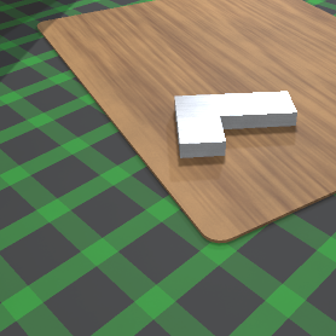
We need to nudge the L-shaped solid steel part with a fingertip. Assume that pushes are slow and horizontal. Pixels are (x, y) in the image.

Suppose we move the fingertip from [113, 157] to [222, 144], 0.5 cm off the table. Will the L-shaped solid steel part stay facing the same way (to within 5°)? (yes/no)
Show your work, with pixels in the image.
In the image, it goes mostly right.
The center of mass is at [226, 117].
The push's line passes below the center of mass.
Pushing right, below the center of mass, turns it counterclockwise.
Answer: no
